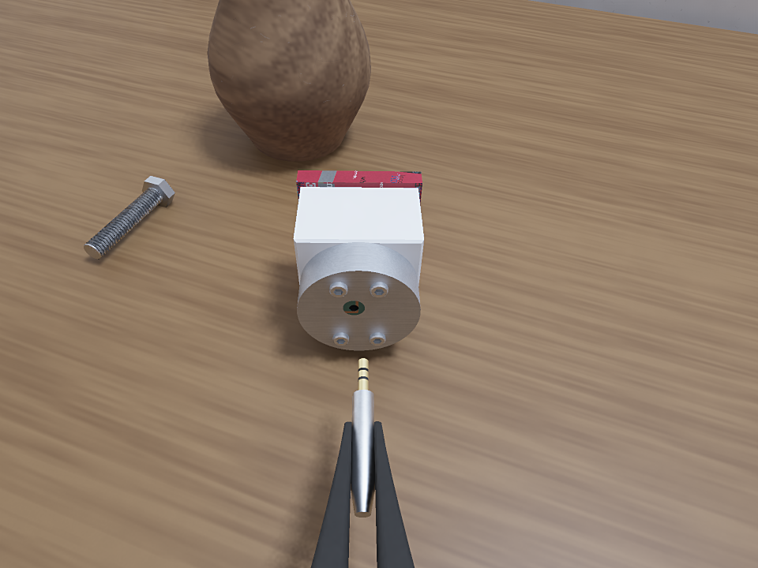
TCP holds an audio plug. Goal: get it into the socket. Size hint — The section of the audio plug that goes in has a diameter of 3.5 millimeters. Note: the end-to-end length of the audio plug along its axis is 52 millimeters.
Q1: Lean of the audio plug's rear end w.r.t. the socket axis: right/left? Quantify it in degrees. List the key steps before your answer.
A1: Tip at (363, 360)
50 mm back along its center line: (362, 507)
If it were straight, that would be at (362, 507)
The difference has a component of 0.0 px right
At about 3.58 px/mm, that's 0.0 / 3.58 = 0.0 mm
Its rear end leans asin(0.0 / 50) = 0° that way
Final answer: 0 degrees
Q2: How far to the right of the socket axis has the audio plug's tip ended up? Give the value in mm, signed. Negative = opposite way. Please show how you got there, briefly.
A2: Tip at (363, 360), socket at (353, 308)
Gap along the axis ≈ 29.1 mm
Pushed straight in, it lands at (363, 297)
Its miss has a component of 9.3 px right
Scale that way ≈ 2.59 px/mm
Offset = 9.3 / 2.59 = 3.6 mm
Final answer: 3.6
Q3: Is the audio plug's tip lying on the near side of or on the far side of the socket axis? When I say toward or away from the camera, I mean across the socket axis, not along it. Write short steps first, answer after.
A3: Tip at (363, 360), socket at (353, 308)
Gap along the axis ≈ 29.1 mm
Pushed straight in, it lands at (363, 297)
Its miss has a component of 10.7 px to the near side
Scale that way ≈ 1.71 px/mm
Offset = 10.7 / 1.71 = 6.3 mm
Final answer: Near side
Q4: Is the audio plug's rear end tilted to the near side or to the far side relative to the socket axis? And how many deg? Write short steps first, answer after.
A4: Tip at (363, 360)
50 mm back along its center line: (362, 507)
If it were straight, that would be at (362, 507)
The difference has a component of 0.2 px to the near side
At about 1.33 px/mm, that's 0.2 / 1.33 = 0.2 mm
Its rear end leans asin(0.2 / 50) = 0° that way
Final answer: 0 degrees
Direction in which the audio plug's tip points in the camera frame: [-0.02, -0.73, 0.68]
